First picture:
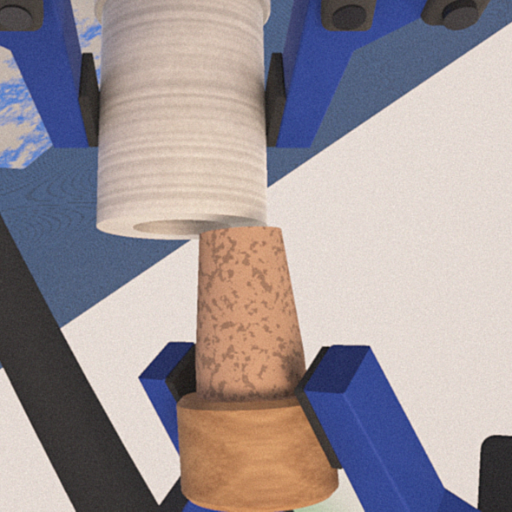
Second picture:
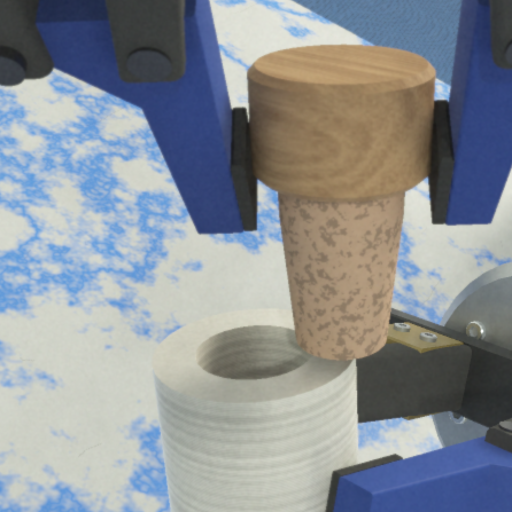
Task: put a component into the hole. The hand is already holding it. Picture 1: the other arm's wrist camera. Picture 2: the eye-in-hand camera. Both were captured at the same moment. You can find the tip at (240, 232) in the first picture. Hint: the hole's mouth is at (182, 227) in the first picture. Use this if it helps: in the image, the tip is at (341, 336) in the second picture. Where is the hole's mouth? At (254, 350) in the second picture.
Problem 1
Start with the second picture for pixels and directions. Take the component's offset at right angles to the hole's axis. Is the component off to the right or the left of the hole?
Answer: It's off to the right.
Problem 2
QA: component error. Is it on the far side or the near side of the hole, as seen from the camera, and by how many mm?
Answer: Near side, 1.1 mm
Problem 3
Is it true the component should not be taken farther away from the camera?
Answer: No
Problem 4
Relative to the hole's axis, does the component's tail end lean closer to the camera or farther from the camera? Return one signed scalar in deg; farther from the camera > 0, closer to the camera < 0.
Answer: -4
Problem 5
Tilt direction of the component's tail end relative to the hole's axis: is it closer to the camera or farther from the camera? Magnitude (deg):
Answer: 4 degrees closer
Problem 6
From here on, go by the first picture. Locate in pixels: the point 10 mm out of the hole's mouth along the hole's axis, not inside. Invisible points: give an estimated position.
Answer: (182, 282)
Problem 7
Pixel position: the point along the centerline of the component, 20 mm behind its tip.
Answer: (249, 353)
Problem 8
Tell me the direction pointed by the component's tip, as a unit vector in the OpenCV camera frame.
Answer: [-0.06, -0.98, 0.17]
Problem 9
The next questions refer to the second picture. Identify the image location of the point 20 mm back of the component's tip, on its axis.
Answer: (341, 214)
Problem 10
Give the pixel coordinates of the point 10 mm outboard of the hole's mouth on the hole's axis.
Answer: (250, 291)
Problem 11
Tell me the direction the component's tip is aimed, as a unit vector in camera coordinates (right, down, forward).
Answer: [0.00, 0.89, 0.46]
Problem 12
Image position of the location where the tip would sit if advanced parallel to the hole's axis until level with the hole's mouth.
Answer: (341, 349)
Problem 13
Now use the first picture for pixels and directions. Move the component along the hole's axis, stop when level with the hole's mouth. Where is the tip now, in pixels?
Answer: (239, 219)
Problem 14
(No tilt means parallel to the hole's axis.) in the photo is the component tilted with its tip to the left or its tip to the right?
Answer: left
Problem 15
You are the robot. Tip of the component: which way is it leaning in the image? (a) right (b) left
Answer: b
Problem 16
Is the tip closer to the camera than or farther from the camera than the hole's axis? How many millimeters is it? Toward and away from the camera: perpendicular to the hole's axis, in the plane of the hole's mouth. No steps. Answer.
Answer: 8.8 mm closer
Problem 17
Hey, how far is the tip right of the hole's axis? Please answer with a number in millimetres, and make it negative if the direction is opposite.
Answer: +10.1
